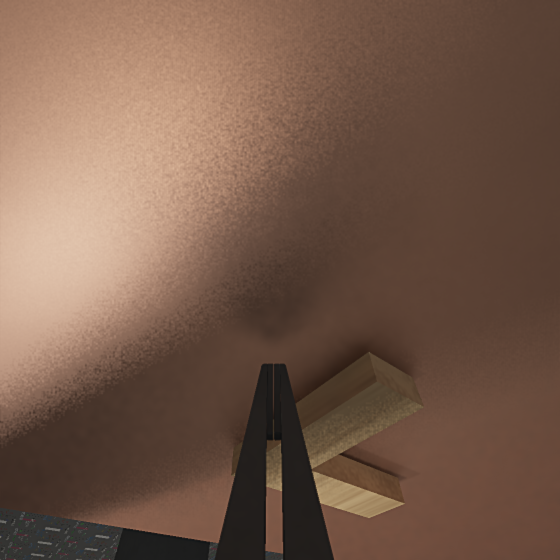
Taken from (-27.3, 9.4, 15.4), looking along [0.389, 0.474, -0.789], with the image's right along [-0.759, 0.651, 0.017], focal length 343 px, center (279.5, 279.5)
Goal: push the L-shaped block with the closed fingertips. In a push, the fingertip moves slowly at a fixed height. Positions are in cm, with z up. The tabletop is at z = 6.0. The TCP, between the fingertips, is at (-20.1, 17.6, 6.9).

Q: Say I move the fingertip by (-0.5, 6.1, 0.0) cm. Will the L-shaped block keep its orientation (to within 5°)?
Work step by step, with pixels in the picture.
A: The push goes from (273, 366) to (367, 423).
In the picture, it goes mostly right.
The center of mass is at (327, 455).
The push's line passes above the center of mass.
Pushing right, above the center of mass, turns it clockwise.
Answer: No.
